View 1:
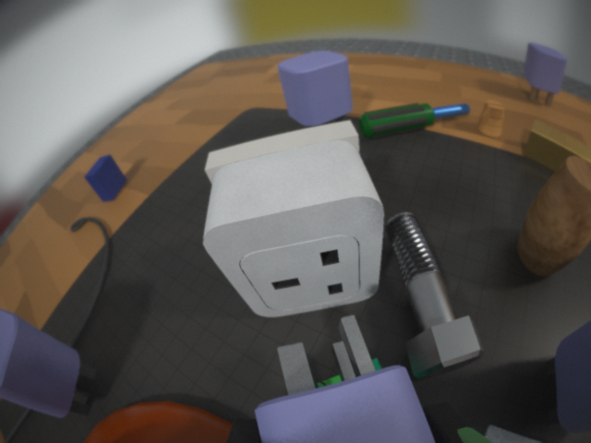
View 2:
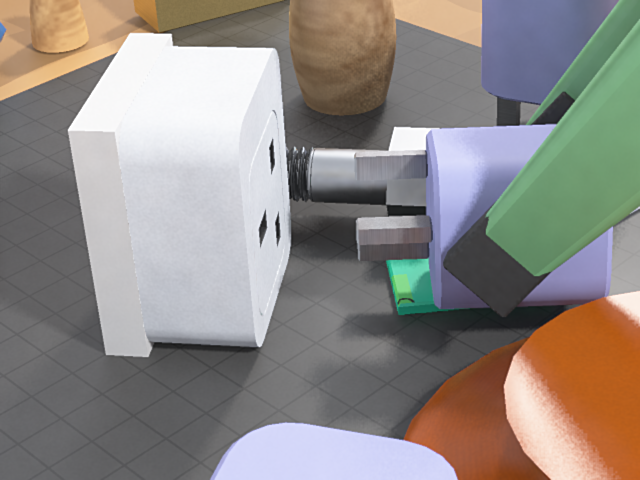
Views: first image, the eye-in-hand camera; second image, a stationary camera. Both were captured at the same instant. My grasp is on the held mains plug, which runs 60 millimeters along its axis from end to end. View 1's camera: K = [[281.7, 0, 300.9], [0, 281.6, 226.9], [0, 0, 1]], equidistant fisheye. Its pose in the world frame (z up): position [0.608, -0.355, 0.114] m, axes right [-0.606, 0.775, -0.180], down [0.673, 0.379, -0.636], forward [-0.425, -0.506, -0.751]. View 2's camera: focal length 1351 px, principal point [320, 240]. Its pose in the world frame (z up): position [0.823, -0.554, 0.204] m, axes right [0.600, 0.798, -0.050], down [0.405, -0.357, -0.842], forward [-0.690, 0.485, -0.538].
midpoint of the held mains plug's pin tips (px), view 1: [312, 340]
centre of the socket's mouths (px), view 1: [306, 280]
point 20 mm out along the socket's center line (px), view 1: [314, 332]
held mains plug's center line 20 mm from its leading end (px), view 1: [330, 399]
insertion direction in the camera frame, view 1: [-0.11, -0.75, 0.66]
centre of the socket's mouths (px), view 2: [268, 212]
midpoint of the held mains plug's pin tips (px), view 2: [356, 220]
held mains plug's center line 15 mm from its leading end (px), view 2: [416, 218]
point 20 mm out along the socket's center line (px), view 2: [347, 215]
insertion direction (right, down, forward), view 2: [-0.99, -0.04, 0.15]
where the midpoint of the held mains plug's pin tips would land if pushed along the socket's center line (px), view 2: [268, 217]
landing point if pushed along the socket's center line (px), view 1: [304, 281]

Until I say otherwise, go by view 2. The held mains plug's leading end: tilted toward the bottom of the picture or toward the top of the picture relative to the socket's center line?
down

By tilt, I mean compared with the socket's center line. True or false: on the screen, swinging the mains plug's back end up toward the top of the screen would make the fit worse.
True

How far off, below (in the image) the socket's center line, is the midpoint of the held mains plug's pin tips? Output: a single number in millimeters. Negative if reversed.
1.2

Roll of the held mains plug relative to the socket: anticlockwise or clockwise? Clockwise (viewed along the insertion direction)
clockwise

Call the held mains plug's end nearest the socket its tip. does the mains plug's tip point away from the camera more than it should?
no

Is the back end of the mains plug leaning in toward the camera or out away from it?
away

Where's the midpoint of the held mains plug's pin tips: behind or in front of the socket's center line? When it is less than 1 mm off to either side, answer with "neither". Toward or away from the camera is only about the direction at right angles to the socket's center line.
neither

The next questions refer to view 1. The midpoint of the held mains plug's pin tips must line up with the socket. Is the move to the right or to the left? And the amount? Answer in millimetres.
0.9 mm right
